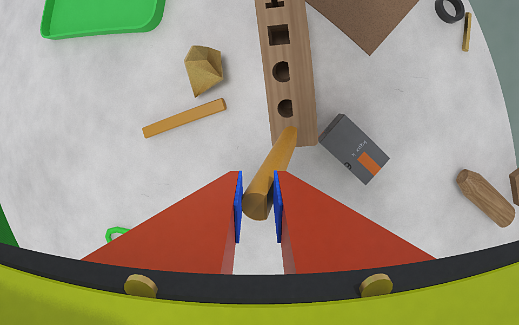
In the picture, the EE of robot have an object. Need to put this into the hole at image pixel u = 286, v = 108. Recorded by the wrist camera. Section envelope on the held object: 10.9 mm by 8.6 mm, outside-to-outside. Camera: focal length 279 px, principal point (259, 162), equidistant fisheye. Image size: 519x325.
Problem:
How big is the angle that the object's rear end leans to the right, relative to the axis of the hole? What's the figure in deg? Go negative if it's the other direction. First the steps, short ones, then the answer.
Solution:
Tip at (291, 135)
50 mm back along its center line: (275, 168)
If it were straight, that would be at (290, 167)
The difference has a component of 15.2 px to the left
At about 2.49 px/mm, that's 15.2 / 2.49 = 6.1 mm
Its rear end leans asin(6.1 / 50) = 7° that way, so its tip points to the right
Final answer: -7

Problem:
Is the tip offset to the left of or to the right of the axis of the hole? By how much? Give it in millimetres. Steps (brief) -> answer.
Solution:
Tip at (291, 135), hole at (286, 108)
Gap along the axis ≈ 12.6 mm
Pushed straight in, it lands at (291, 129)
Its miss has a component of 5.3 px to the right
Scale that way ≈ 1.65 px/mm
Offset = 5.3 / 1.65 = 3.2 mm
Final answer: right, 3.2 mm

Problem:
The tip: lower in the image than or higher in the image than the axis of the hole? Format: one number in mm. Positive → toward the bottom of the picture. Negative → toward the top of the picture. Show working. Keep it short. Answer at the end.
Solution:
Tip at (291, 135), hole at (286, 108)
Gap along the axis ≈ 12.6 mm
Pushed straight in, it lands at (291, 129)
Its miss has a component of 21.1 px toward the bottom of the picture
Scale that way ≈ 1.61 px/mm
Offset = 21.1 / 1.61 = 13.1 mm
Final answer: +13.1

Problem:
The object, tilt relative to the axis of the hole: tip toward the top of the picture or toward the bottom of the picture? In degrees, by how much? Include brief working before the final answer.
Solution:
Tip at (291, 135)
50 mm back along its center line: (275, 168)
If it were straight, that would be at (290, 167)
The difference has a component of 1.4 px toward the bottom of the picture
At about 2.32 px/mm, that's 1.4 / 2.32 = 0.6 mm
Its rear end leans asin(0.6 / 50) = 1° that way, so its tip points toward the top of the picture
Final answer: up, 1°

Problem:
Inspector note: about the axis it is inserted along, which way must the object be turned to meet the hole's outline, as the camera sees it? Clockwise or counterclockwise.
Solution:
counterclockwise

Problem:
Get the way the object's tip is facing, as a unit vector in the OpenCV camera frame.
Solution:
[0.23, -0.35, 0.91]
